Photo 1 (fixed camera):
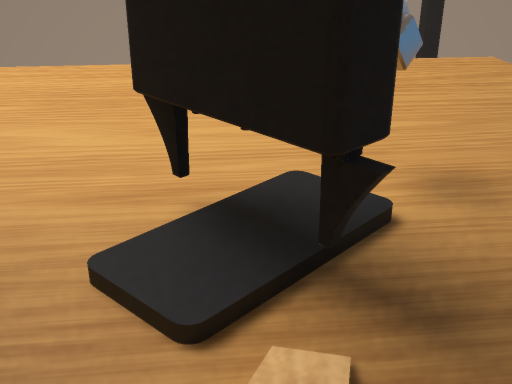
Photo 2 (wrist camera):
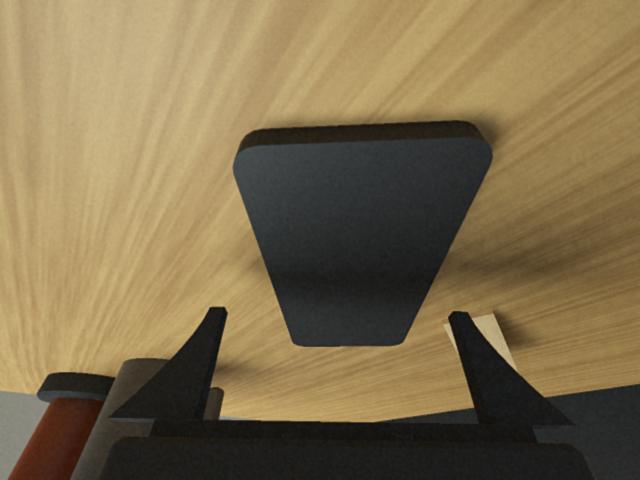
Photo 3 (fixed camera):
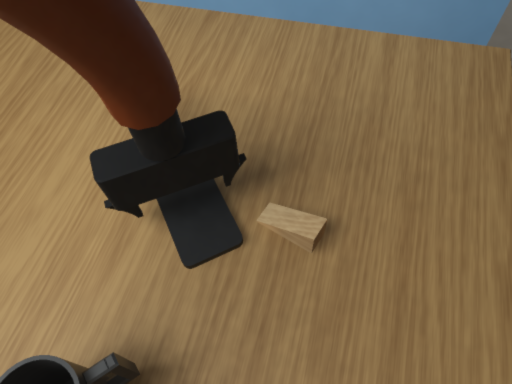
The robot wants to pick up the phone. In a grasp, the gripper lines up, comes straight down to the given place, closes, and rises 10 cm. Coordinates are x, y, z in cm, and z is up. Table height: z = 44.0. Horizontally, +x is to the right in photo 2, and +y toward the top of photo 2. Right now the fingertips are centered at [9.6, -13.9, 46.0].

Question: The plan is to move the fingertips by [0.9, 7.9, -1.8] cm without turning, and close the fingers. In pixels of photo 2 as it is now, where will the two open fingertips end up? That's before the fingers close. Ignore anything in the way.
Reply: [199, 117] and [568, 126]

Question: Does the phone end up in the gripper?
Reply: No.
